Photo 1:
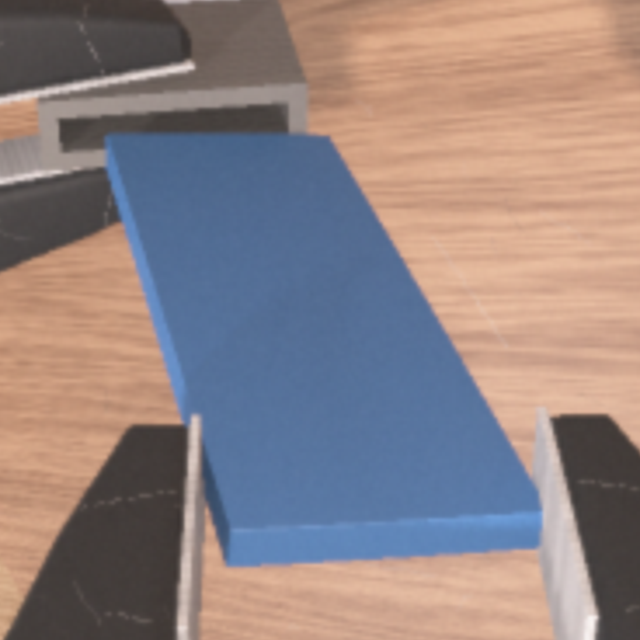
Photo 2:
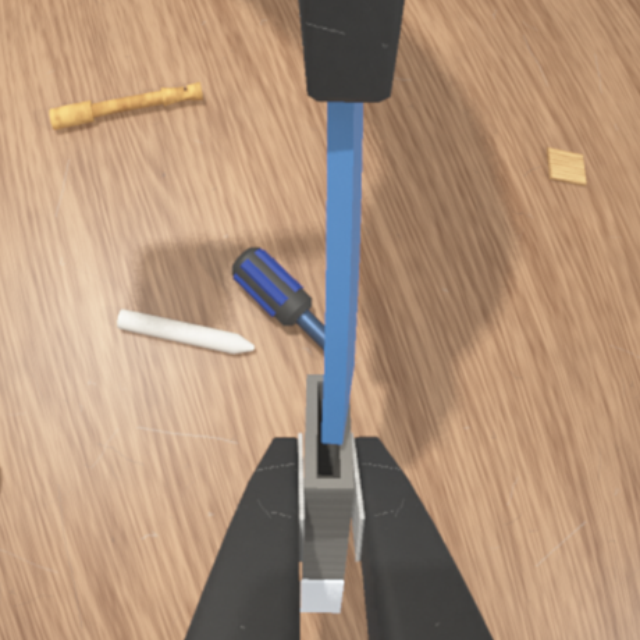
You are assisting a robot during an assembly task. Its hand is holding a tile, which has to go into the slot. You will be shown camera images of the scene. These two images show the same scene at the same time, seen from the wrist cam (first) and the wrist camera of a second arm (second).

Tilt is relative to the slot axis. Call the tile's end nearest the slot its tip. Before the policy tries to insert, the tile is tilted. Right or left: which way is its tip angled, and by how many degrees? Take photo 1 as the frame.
Left, 6 degrees

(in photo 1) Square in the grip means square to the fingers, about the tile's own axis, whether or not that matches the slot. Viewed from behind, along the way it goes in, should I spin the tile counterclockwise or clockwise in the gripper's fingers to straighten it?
counterclockwise

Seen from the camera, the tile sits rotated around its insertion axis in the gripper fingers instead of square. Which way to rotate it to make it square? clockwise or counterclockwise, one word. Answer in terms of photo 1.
counterclockwise

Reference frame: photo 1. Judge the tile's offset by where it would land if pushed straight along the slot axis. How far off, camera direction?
3 mm too far from the camera.

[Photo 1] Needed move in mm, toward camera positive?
3 mm

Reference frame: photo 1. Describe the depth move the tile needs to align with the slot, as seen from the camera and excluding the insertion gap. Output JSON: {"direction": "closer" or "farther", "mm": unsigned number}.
{"direction": "closer", "mm": 3}

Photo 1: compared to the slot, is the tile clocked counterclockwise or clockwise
clockwise

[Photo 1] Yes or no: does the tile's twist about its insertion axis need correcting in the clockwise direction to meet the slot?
No

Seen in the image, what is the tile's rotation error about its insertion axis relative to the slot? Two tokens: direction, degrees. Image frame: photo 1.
clockwise 7

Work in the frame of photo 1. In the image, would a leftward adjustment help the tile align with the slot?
Yes

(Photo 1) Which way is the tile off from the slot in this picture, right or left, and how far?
Right, 6 mm

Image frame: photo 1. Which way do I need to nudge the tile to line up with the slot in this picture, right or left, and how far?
Left, 6 mm
